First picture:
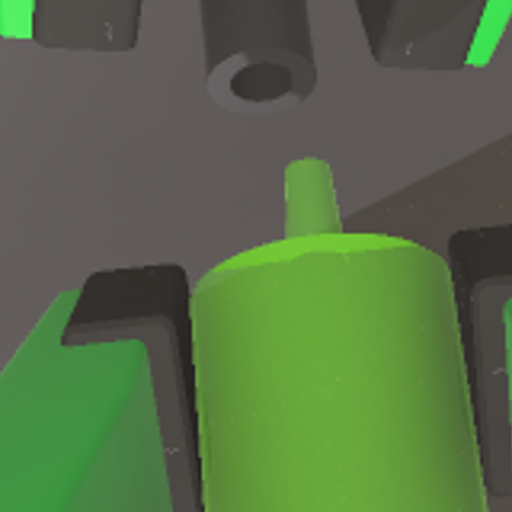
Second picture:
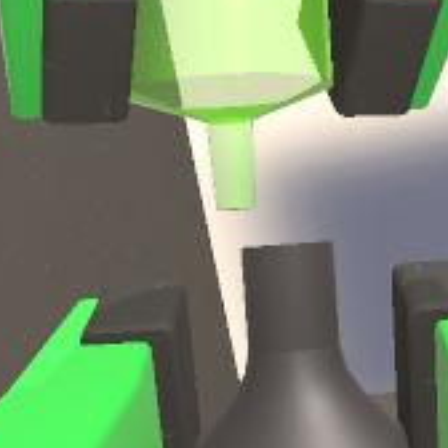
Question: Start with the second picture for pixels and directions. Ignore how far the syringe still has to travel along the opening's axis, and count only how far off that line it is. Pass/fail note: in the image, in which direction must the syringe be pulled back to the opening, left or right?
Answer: Right
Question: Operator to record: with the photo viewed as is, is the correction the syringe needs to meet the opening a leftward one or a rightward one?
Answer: Rightward
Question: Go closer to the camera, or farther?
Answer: Closer.
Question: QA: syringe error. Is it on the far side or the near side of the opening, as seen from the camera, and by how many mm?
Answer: Far side, 7.0 mm
